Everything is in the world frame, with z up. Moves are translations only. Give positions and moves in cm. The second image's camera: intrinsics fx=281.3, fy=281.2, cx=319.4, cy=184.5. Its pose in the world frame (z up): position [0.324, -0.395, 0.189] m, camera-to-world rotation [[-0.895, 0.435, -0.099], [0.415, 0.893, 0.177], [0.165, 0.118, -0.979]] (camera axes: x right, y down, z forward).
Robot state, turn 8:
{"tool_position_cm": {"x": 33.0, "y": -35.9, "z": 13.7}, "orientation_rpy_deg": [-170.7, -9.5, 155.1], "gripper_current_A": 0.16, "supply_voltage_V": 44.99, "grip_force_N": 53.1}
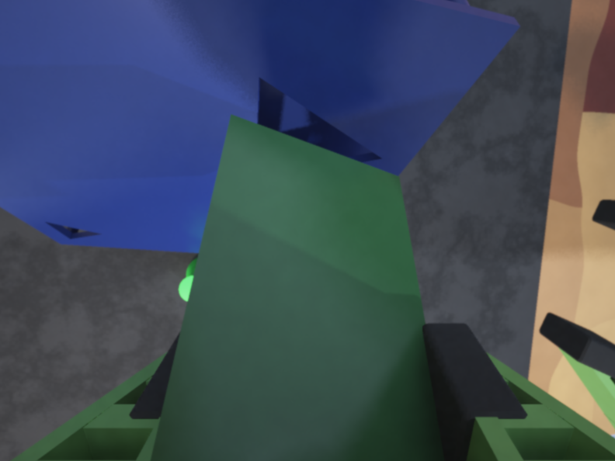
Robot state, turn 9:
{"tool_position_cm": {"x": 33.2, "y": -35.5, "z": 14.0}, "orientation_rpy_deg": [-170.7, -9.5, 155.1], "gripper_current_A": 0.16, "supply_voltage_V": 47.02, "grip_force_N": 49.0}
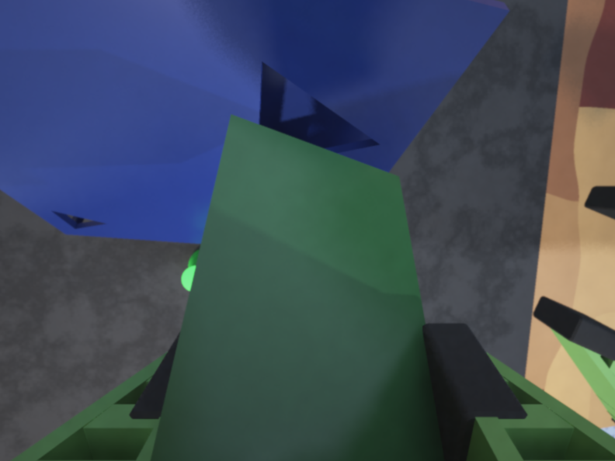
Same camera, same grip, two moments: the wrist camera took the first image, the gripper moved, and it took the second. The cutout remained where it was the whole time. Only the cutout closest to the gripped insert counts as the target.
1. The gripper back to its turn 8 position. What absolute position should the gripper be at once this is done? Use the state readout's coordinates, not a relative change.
{"x": 33.0, "y": -35.9, "z": 13.7}
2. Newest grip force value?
49.0 N
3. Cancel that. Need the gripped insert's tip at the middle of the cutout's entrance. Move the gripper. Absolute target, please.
{"x": 32.6, "y": -36.5, "z": 12.2}
